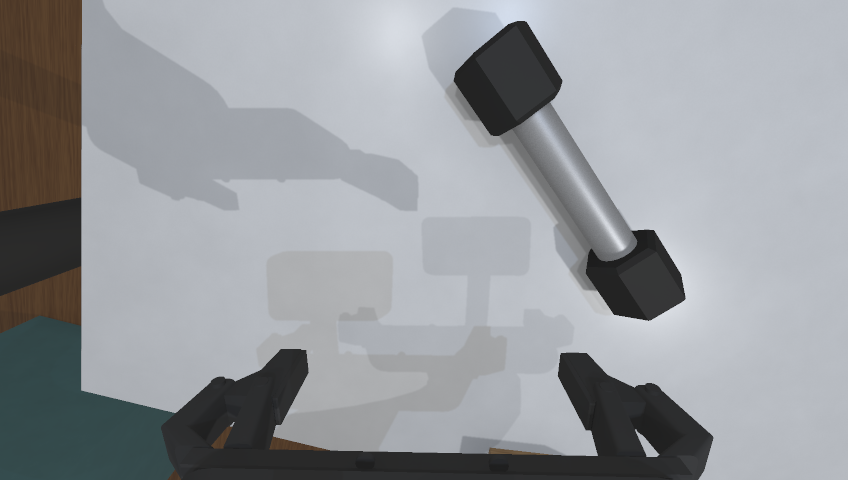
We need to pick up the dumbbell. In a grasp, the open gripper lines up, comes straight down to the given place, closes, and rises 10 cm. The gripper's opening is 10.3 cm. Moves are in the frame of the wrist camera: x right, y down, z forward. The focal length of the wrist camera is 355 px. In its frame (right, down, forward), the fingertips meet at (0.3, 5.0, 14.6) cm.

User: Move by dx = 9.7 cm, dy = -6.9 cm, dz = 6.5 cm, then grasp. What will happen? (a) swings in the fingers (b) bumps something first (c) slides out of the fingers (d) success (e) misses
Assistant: c

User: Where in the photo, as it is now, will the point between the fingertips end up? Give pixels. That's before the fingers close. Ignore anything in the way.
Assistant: (593, 208)

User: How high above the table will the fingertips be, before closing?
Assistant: 2.4 cm
